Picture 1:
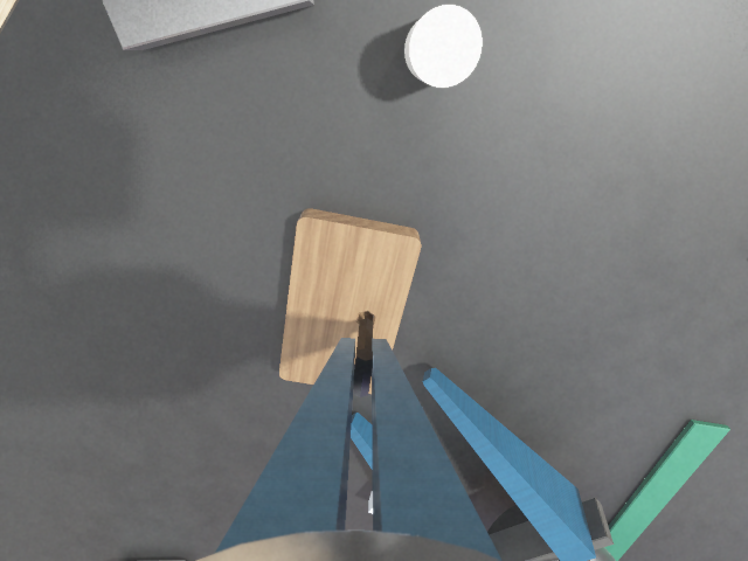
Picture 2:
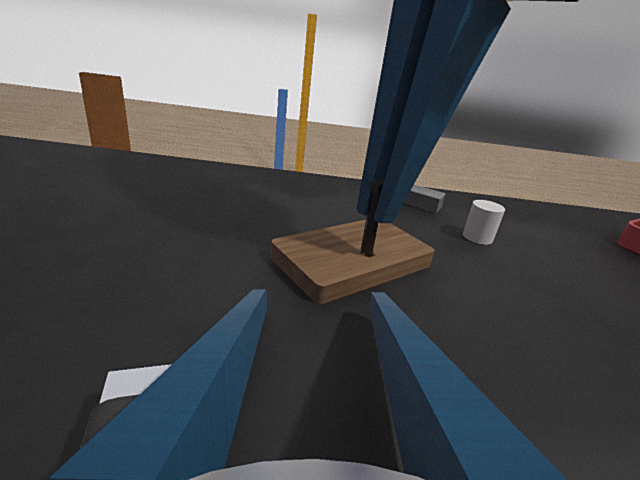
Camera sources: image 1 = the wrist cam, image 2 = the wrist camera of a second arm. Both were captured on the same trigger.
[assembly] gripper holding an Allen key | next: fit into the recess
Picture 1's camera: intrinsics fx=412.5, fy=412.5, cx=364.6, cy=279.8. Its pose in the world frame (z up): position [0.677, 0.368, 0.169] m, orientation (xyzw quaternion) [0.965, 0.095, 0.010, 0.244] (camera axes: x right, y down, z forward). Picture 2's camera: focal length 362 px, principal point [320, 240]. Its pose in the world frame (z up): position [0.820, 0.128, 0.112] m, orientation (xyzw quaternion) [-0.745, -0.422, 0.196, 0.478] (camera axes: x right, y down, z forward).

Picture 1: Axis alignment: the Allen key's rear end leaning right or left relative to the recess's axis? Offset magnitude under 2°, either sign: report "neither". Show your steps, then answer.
Tip at [366, 324]
30 mm back along its center line: [362, 366]
If it were straight, that would be at [364, 367]
The difference has a component of 1.6 px left
At about 2.54 px/mm, that's 1.6 / 2.54 = 0.6 mm
Its rear end leans asin(0.6 / 30) = 1° that way, so its tip points right
Answer: neither
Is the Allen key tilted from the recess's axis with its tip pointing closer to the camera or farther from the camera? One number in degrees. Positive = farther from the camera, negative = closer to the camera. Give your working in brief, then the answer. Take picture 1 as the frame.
Tip at [366, 324]
30 mm back along its center line: [362, 366]
If it were straight, that would be at [364, 367]
The difference has a component of 0.2 px closer to the camera
At about 1.98 px/mm, that's 0.2 / 1.98 = 0.1 mm
Its rear end leans asin(0.1 / 30) = 0° that way
Answer: 0
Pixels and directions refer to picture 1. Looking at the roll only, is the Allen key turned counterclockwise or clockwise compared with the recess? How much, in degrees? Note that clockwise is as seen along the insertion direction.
4° counterclockwise
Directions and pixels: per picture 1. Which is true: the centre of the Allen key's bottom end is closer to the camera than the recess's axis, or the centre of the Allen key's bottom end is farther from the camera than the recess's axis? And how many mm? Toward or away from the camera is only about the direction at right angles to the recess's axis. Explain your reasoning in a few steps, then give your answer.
Picture 1: tip at [366, 324], recess at [365, 319]
Picture 2: tip at [366, 251], recess at [367, 253]
Let g be the gap along the axis, d the offset away from picture 1's camera, and s the offset to the right in picture 1
s ≈ 0.2 mm
In picture 1 it looks 2.2 mm out along the axis: 0.55 g + 0.83 d = 2.2
In picture 2 it looks 0.8 mm out along the axis: 0.88 g - 0.4 d - 0.27 s = 0.8
Solving: g = 1.7 mm, d = 1.5 mm
Answer: 1.5 mm farther
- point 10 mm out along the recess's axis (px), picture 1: [365, 331]
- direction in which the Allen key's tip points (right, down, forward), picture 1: [0.05, -0.47, 0.88]
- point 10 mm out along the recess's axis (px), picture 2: [370, 237]
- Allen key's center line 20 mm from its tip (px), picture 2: [372, 219]
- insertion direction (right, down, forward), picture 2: [-0.11, 0.88, 0.47]
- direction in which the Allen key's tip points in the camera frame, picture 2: [-0.10, 0.89, 0.45]
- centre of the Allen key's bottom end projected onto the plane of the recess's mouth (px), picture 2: [366, 254]
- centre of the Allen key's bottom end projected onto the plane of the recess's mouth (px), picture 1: [366, 321]
